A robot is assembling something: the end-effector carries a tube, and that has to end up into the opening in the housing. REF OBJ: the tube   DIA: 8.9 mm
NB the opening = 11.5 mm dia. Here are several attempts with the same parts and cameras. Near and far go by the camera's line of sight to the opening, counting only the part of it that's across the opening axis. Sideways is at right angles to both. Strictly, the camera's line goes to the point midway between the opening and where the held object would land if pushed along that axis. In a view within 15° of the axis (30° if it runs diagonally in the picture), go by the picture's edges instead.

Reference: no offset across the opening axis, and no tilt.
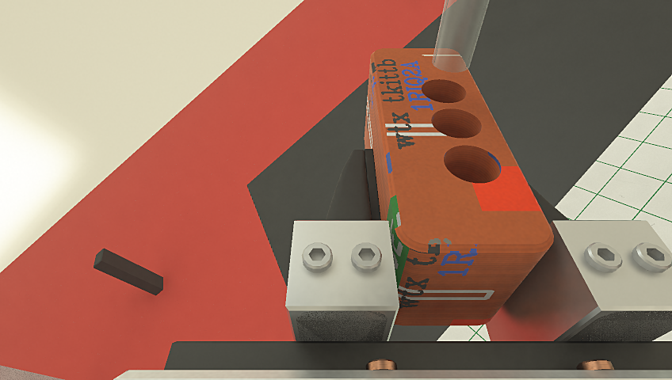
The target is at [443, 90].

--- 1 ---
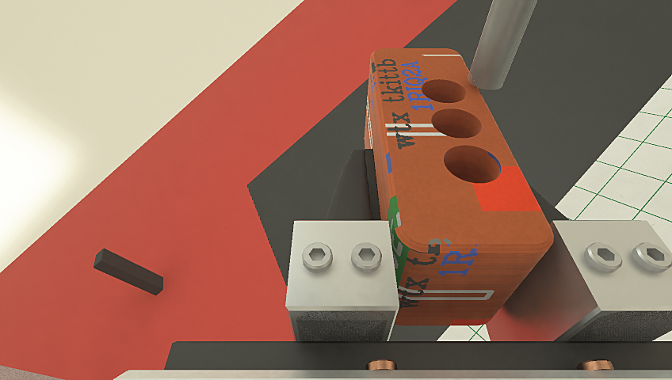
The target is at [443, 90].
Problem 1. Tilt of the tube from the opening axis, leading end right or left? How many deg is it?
Left, 1°
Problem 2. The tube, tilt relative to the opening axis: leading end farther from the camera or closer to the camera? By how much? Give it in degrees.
Closer, 3°
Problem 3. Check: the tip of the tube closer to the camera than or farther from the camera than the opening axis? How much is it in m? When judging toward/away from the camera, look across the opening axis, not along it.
Farther, 0.0068 m
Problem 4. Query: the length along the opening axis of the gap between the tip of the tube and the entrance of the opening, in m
0.0011 m

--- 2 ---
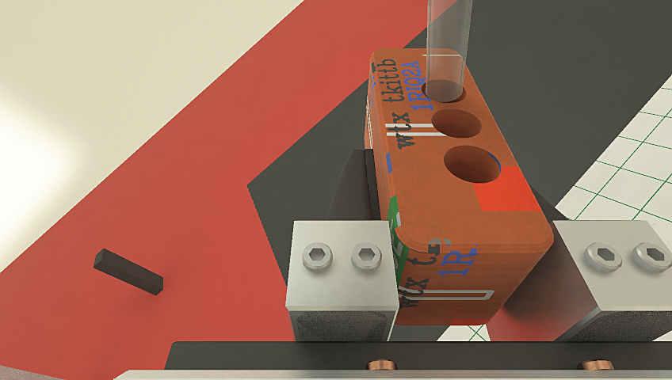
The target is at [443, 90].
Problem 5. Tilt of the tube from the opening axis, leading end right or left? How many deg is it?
Right, 9°
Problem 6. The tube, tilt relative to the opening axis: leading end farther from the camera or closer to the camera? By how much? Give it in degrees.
Farther, 4°
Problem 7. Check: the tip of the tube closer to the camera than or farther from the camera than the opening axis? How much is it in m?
Closer, 0.0020 m
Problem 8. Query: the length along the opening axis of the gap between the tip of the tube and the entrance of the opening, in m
0.0009 m

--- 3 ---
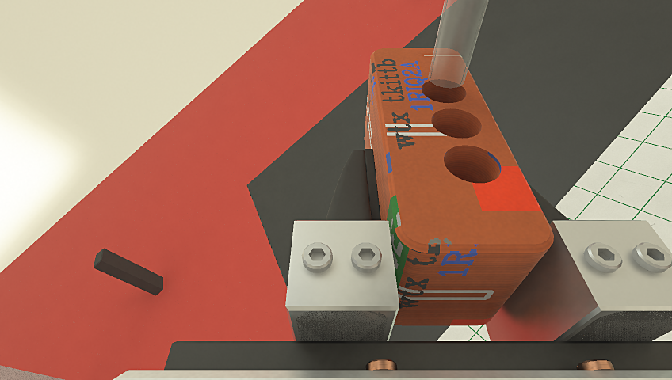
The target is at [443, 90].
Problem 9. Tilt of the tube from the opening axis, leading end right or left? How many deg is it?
0°
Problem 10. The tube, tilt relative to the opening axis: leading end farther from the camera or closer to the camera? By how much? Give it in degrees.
0°
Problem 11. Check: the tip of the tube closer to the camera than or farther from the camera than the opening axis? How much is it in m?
Farther, 0.0001 m
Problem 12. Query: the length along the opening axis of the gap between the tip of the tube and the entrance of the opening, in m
0.0033 m

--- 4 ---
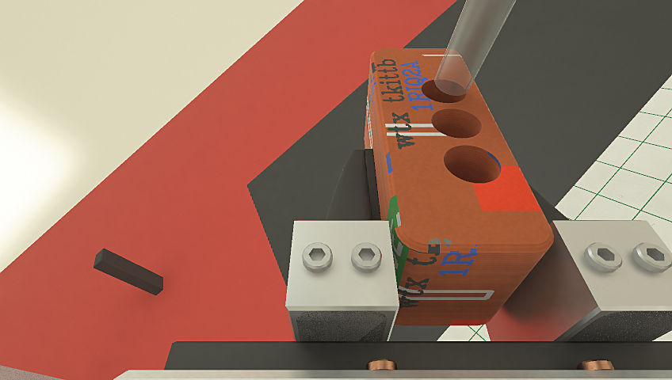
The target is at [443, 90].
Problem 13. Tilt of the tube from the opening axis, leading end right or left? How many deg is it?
Left, 8°
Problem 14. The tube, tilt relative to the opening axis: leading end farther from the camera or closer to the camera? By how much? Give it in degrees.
Farther, 9°
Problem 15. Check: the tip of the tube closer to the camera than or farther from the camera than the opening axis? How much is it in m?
Closer, 0.0005 m
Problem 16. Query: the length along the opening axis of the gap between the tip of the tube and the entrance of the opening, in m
0.0027 m

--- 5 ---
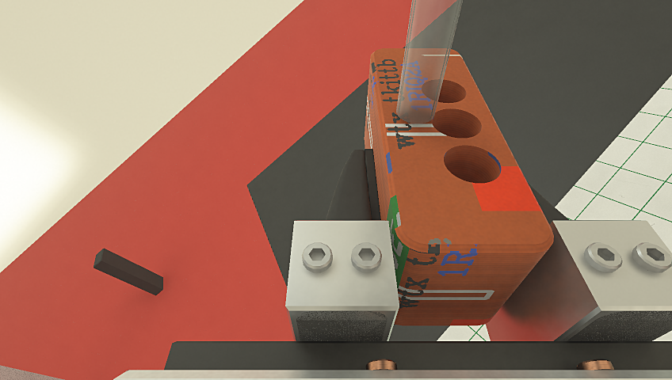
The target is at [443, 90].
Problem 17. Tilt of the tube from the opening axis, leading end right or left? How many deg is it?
0°
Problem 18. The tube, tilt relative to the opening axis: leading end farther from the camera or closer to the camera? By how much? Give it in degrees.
Farther, 2°
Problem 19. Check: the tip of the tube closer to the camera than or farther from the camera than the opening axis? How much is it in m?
Closer, 0.0134 m
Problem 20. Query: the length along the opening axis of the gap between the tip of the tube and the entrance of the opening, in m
0.0011 m

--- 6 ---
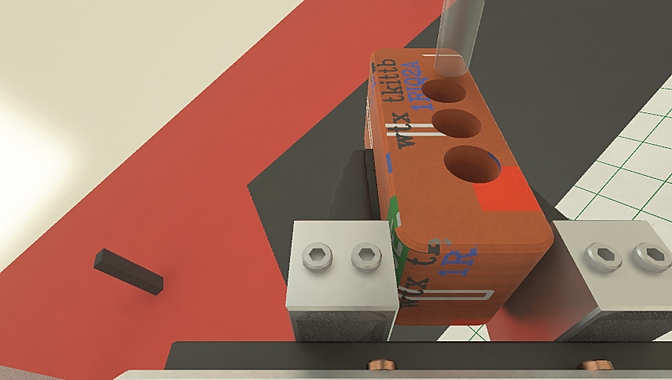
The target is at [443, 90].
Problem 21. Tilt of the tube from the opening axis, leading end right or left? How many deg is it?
Right, 3°
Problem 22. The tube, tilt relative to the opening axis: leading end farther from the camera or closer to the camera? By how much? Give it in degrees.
Farther, 8°
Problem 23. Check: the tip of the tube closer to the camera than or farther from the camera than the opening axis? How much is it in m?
Farther, 0.0073 m
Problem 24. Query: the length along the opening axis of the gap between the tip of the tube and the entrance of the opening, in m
0.0031 m

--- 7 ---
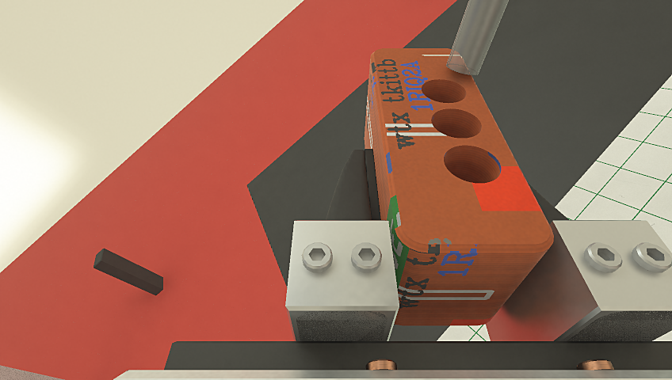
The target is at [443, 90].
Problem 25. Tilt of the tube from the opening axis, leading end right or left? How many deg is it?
Left, 5°
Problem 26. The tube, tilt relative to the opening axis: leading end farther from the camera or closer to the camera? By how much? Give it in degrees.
Closer, 14°
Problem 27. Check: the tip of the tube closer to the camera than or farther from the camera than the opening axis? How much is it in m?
Farther, 0.0106 m
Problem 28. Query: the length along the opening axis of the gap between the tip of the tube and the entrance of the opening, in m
0.0013 m
